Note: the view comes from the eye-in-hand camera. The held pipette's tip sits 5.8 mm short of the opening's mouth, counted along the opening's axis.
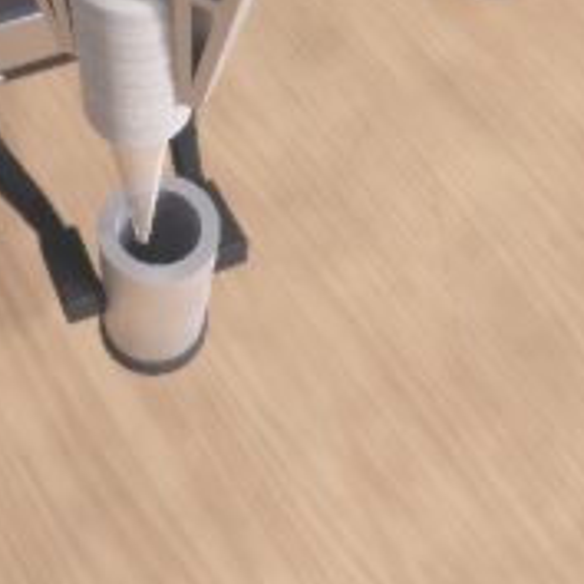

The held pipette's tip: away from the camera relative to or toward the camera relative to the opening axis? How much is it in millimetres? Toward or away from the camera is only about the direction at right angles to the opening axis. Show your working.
Tip at (142, 237), opening at (158, 226)
Gap along the axis ≈ 5.8 mm
Pushed straight in, it lands at (142, 249)
Its miss has a component of 23.5 px toward the camera
Scale that way ≈ 4.12 px/mm
Offset = 23.5 / 4.12 = 5.7 mm
Answer: Toward, 5.7 mm
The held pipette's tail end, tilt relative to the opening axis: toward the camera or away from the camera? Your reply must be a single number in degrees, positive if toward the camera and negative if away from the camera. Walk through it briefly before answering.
Tip at (142, 237)
50 mm back along its center line: (137, 113)
If it were straight, that would be at (145, 102)
The difference has a component of 11.7 px toward the camera
At about 5.12 px/mm, that's 11.7 / 5.12 = 2.3 mm
Its tail end leans asin(2.3 / 50) = 3° that way, so its tip points away from the camera
Answer: 3
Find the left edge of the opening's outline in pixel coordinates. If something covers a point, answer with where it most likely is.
(115, 224)
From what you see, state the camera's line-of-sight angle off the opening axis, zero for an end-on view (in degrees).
27°
